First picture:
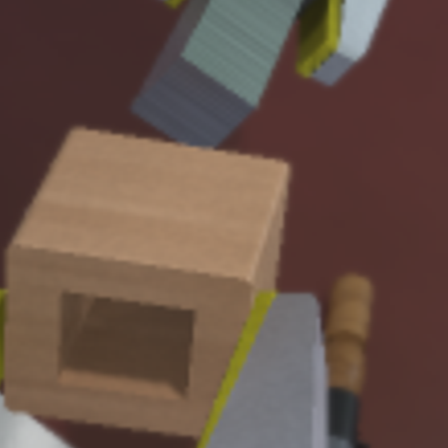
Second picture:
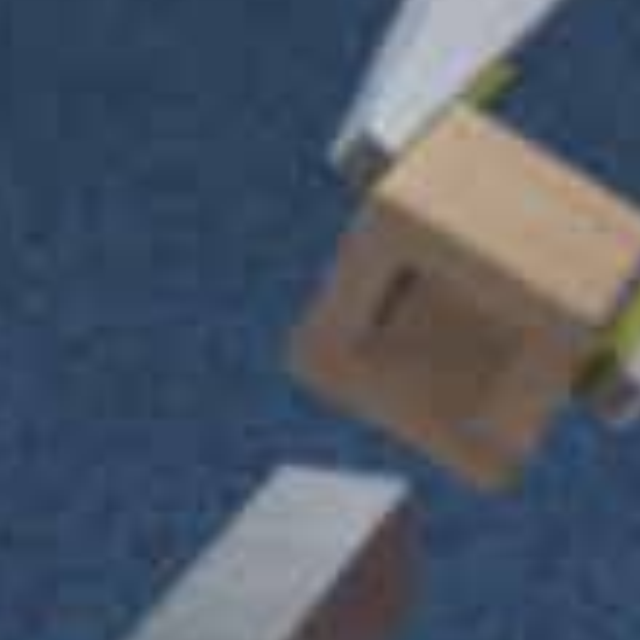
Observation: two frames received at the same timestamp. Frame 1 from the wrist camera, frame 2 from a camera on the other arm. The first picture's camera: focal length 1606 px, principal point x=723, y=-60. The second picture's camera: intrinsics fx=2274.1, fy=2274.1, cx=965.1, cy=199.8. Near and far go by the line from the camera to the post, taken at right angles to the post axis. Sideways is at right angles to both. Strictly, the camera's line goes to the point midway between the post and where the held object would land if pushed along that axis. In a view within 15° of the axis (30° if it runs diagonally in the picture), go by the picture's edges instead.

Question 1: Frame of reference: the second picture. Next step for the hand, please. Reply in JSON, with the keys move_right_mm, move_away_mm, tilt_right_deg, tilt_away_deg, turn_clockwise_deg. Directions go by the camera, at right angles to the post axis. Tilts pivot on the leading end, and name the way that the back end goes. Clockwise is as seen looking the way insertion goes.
{"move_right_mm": 3.5, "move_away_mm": 0.8, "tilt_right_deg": 1, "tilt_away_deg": -2, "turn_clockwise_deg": 31}
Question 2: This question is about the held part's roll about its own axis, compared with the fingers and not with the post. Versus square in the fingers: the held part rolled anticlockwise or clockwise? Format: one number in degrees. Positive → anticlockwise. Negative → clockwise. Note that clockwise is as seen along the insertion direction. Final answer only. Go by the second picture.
-13
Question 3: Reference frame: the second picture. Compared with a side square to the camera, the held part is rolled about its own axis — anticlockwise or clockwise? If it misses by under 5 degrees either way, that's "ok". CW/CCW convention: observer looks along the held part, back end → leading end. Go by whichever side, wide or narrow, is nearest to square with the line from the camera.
Clockwise
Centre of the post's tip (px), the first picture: x=192, y=108
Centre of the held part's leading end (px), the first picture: x=174, y=223
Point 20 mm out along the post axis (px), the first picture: x=128, y=240
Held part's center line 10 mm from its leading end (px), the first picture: x=142, y=303
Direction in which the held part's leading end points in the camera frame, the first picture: [-0.03, -0.51, 0.86]
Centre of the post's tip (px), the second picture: x=354, y=529
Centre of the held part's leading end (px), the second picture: x=436, y=347
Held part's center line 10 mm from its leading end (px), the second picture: x=488, y=281
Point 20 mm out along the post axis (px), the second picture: x=480, y=372
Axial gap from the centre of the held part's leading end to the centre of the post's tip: 1.8 cm
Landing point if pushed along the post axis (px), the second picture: x=316, y=489
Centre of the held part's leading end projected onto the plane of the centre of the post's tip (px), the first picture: x=229, y=104
